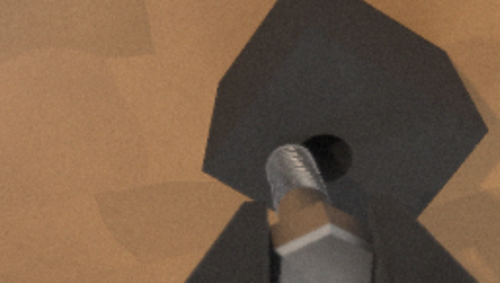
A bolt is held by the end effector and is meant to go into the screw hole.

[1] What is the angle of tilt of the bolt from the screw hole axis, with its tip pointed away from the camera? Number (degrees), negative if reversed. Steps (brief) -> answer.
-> Tip at (290, 165)
30 mm back along its center line: (319, 255)
If it were straight, that would be at (292, 276)
The difference has a component of 17.1 px closer to the camera
At about 6.1 px/mm, that's 17.1 / 6.1 = 2.8 mm
Its back end leans asin(2.8 / 30) = 5° that way, so its tip points farther from the camera
=> 5
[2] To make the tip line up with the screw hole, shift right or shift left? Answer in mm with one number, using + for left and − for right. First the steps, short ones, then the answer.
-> Tip at (290, 165), screw hole at (324, 158)
Gap along the axis ≈ 1.7 mm
Pushed straight in, it lands at (290, 160)
Its miss has a component of 34.2 px left
Scale that way ≈ 6.22 px/mm
Offset = 34.2 / 6.22 = 5.5 mm
=> -5.5
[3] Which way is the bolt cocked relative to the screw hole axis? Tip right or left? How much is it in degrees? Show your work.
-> Tip at (290, 165)
30 mm back along its center line: (319, 255)
If it were straight, that would be at (292, 276)
The difference has a component of 28.0 px right
At about 8.0 px/mm, that's 28.0 / 8.0 = 3.5 mm
Its back end leans asin(3.5 / 30) = 7° that way, so its tip points left
=> left, 7 degrees
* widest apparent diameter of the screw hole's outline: 57 px
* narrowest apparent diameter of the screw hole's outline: 48 px
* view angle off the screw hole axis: 29 degrees
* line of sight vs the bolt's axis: 24 degrees
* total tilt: 9 degrees
